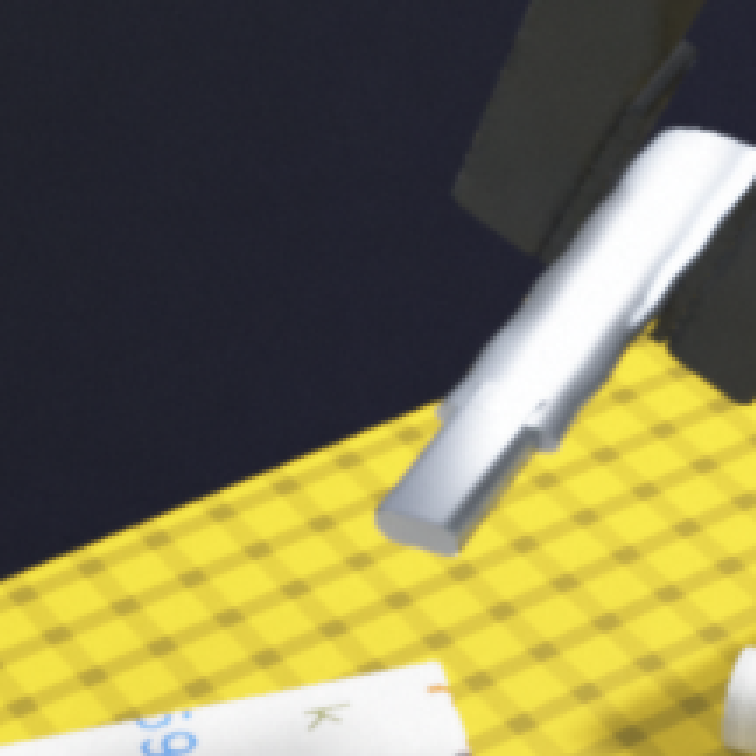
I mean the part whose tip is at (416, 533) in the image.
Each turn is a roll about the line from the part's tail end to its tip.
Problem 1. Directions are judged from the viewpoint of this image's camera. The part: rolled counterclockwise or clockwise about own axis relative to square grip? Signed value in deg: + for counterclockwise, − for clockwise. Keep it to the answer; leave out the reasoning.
+32

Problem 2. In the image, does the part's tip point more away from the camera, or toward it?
Toward

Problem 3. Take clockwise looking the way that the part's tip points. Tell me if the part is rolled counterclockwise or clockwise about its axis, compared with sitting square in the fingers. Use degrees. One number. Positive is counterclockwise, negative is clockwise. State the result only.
-32

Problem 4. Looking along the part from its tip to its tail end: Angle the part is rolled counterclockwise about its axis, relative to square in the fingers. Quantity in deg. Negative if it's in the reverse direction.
+32
